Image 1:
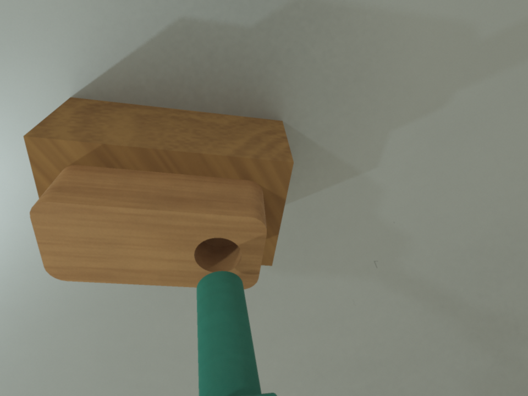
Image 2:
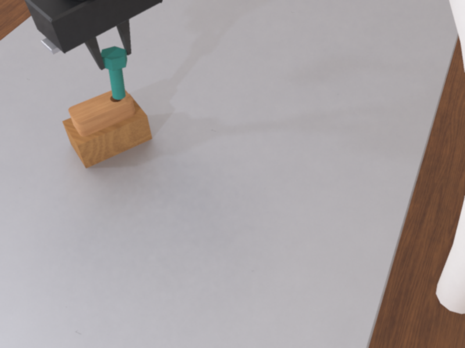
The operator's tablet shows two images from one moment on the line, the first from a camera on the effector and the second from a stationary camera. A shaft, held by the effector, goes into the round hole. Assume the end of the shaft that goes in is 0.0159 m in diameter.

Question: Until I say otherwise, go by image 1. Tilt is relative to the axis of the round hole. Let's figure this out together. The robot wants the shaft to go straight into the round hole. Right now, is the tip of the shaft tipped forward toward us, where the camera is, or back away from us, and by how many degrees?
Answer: Back away from us, 1.8 degrees.
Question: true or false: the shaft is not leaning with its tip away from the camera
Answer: false
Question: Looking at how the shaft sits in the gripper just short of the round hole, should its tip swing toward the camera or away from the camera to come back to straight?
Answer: Its tip should swing 1.8° toward the camera.
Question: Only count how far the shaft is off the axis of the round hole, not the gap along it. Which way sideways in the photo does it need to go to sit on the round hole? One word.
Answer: left
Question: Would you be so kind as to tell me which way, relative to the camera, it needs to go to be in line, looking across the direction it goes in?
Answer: Toward the camera
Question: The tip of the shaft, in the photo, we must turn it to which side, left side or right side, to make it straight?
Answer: right
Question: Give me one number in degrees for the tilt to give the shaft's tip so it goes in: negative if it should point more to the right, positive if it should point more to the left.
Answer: -6.4°
